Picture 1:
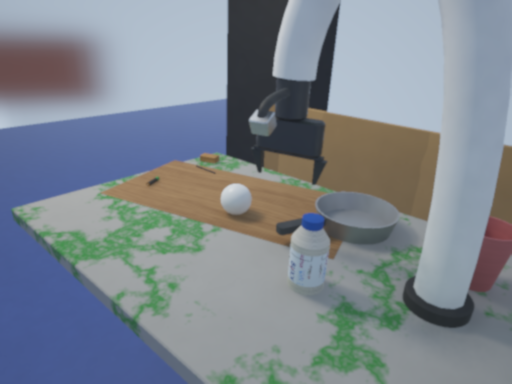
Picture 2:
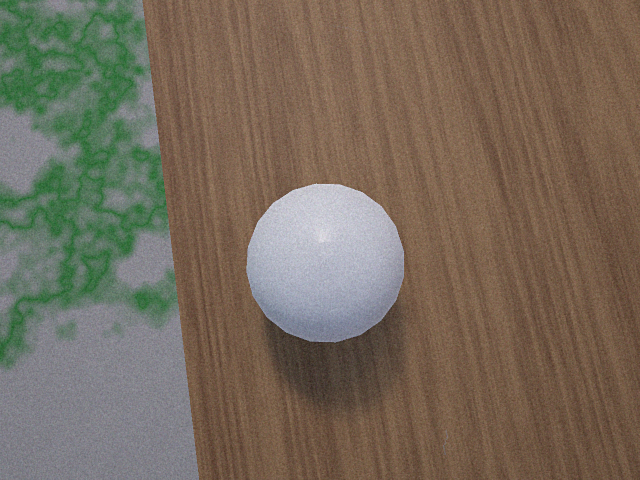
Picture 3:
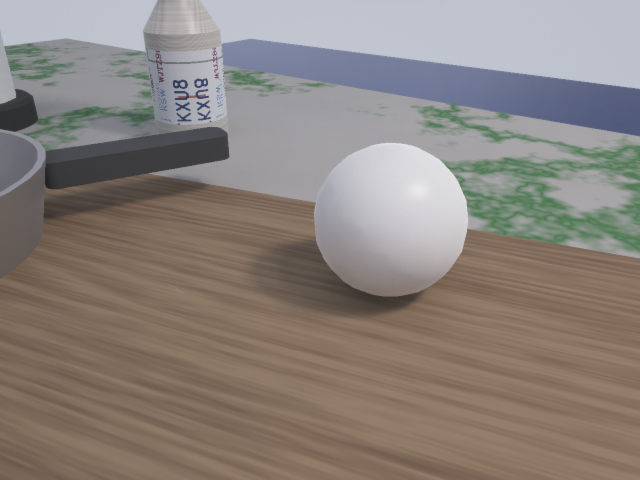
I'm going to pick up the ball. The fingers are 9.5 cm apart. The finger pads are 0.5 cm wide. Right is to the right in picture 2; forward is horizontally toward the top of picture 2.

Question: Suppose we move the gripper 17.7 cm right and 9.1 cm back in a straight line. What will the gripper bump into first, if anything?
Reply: Nothing
